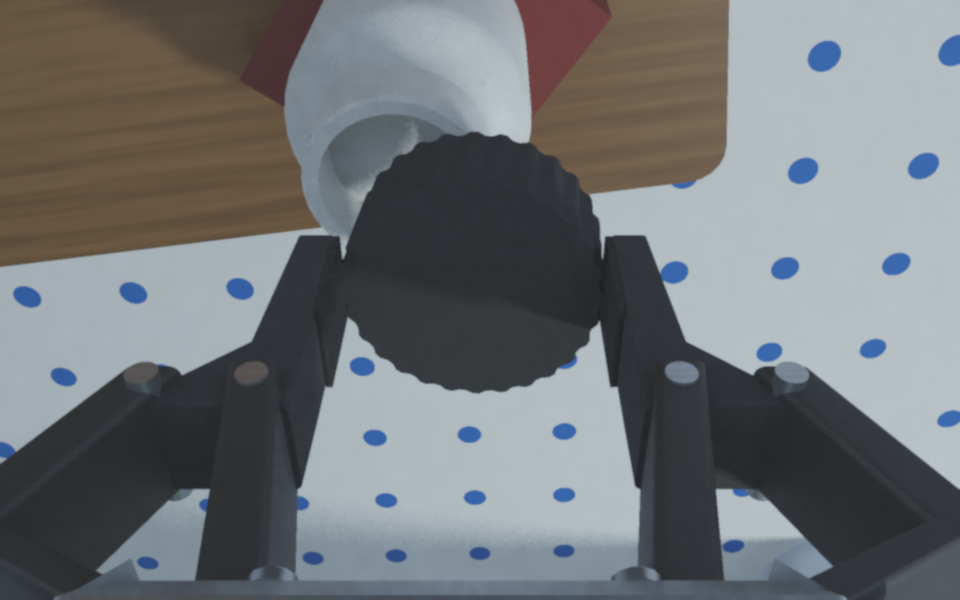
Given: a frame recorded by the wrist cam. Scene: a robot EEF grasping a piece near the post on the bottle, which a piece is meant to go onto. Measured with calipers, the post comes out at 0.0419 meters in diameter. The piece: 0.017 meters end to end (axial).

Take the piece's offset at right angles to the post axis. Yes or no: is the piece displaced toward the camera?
Yes

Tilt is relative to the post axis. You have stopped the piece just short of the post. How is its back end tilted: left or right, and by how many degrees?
Left, 5°

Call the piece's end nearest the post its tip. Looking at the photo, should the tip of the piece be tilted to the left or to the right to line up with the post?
To the left.

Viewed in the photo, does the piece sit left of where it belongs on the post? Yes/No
No
